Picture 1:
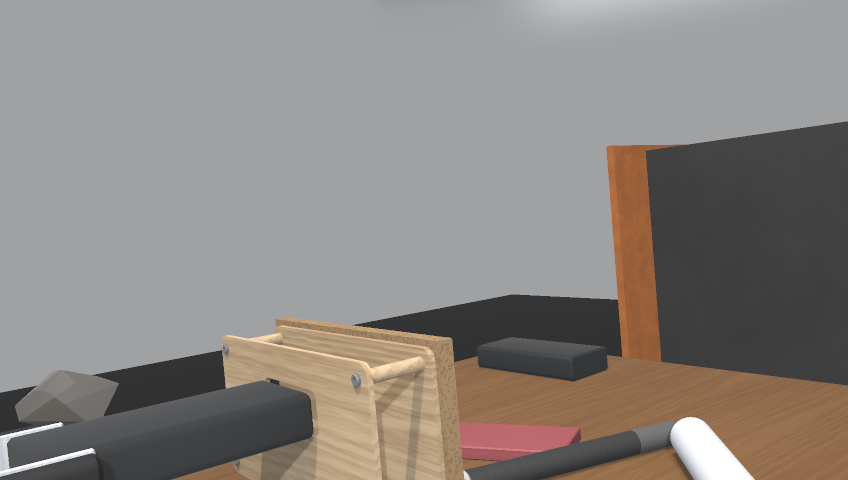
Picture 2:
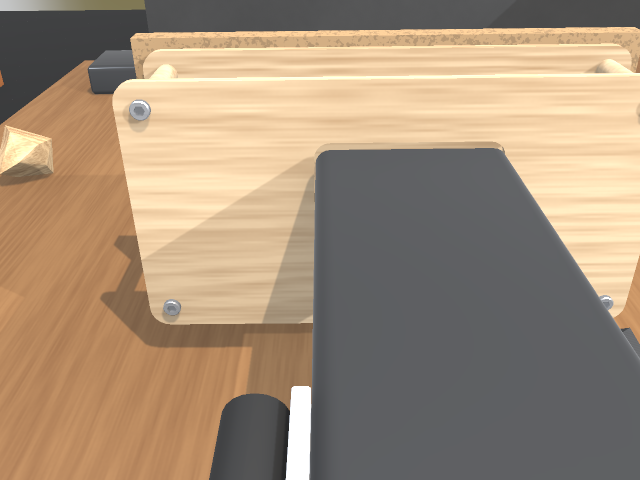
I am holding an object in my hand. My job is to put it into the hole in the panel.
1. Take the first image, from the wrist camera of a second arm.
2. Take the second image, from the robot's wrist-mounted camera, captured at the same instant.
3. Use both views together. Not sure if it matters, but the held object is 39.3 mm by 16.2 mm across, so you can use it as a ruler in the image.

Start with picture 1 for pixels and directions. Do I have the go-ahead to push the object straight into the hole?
Yes. It's lined up and straight, so slide it straight in.
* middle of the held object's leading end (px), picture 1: (287, 407)
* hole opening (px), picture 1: (290, 406)
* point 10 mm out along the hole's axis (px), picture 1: (265, 412)
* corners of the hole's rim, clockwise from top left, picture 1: (264, 376), (315, 391), (319, 439), (268, 419)
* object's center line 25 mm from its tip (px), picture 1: (222, 424)
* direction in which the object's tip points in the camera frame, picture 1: [0.78, -0.09, 0.62]
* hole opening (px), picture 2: (408, 179)
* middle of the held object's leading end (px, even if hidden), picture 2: (408, 182)
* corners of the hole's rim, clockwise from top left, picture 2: (313, 143), (507, 141), (496, 214), (315, 215)
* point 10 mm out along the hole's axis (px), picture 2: (413, 200)
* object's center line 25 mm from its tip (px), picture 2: (425, 241)
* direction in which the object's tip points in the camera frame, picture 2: [0.00, -0.51, 0.86]
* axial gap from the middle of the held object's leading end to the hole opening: 1.2 mm
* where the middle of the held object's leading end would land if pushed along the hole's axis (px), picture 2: (408, 180)
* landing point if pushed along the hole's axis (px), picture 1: (290, 406)
